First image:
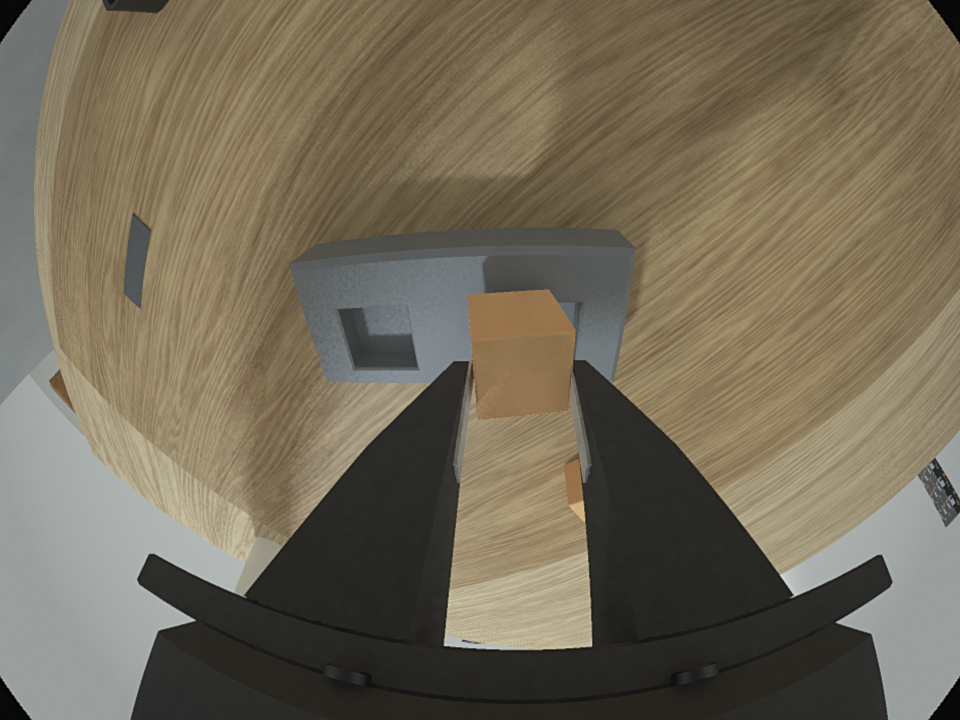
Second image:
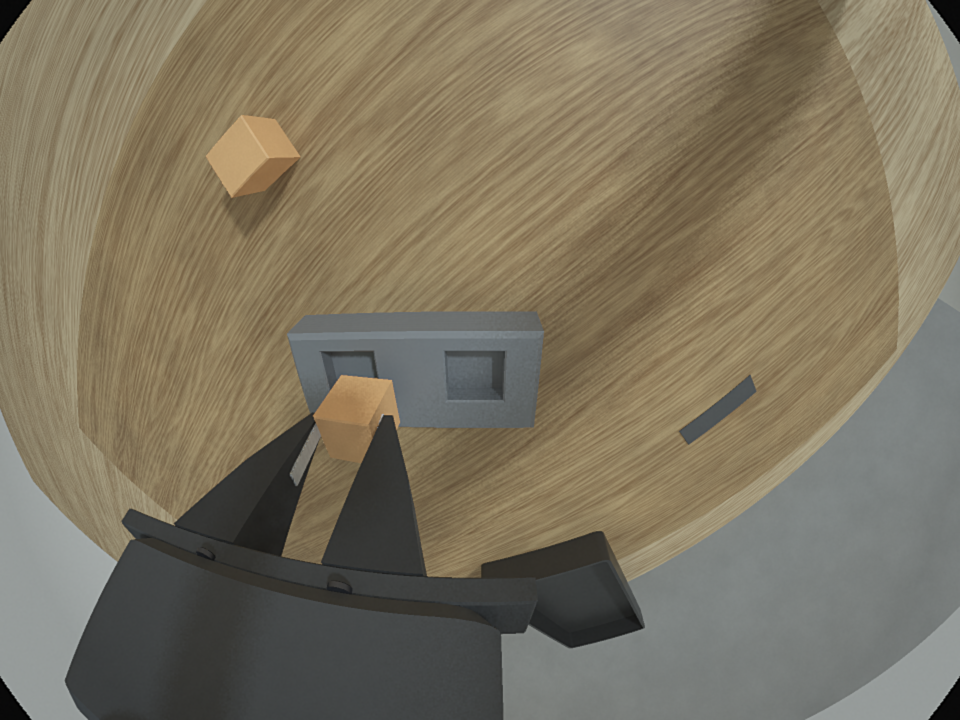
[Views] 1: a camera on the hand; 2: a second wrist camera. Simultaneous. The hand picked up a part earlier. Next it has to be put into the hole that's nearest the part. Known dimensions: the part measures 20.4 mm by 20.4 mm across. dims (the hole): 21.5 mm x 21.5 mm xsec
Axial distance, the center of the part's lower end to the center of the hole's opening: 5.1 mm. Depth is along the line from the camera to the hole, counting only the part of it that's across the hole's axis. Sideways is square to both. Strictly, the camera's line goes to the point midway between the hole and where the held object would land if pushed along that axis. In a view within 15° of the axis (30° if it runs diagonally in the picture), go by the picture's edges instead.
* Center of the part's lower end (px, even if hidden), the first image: (509, 327)
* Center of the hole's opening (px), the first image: (540, 337)
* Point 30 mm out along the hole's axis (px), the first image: (549, 412)
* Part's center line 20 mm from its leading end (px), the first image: (521, 369)
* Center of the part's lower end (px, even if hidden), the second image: (371, 398)
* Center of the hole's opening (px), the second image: (350, 376)
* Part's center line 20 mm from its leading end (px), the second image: (350, 435)
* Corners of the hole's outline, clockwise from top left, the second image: (320, 352), (372, 352), (381, 400), (331, 398)
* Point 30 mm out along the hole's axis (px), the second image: (324, 427)
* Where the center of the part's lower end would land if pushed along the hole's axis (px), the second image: (374, 390)
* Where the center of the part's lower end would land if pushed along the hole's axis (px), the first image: (509, 318)

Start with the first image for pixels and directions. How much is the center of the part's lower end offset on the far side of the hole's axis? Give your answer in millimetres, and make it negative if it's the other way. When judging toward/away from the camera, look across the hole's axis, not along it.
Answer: -6.9

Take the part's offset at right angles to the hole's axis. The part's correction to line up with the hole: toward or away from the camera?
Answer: Away

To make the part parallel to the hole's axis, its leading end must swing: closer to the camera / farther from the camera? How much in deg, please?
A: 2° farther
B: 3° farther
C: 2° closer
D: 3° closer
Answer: D

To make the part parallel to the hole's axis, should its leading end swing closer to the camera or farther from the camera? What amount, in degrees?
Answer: Closer, 3°

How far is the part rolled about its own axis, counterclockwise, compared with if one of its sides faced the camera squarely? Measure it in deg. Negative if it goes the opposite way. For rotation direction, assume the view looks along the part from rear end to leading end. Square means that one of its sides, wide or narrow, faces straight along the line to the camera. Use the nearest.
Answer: -14

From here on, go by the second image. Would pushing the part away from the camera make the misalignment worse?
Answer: Yes

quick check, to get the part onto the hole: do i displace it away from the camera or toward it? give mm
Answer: toward the camera, 0.8 mm
